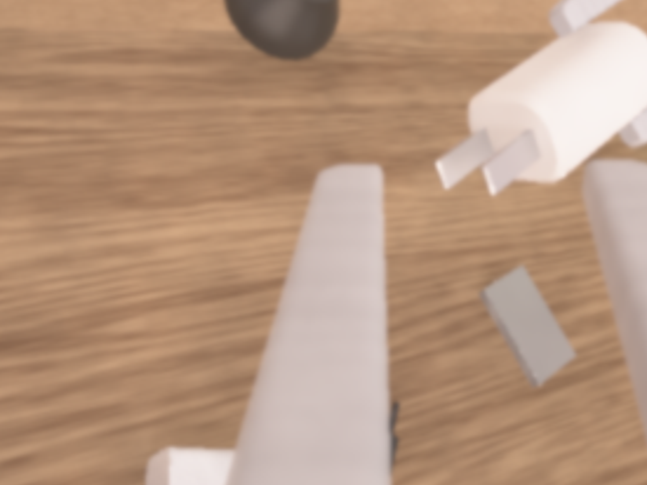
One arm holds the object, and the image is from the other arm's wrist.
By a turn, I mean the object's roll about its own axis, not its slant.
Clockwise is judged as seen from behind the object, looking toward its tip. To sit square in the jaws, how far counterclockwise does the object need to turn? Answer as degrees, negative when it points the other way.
-20
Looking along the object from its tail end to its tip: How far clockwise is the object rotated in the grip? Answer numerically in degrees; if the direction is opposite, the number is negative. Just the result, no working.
-20
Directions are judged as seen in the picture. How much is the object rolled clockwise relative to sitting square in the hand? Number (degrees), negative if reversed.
20
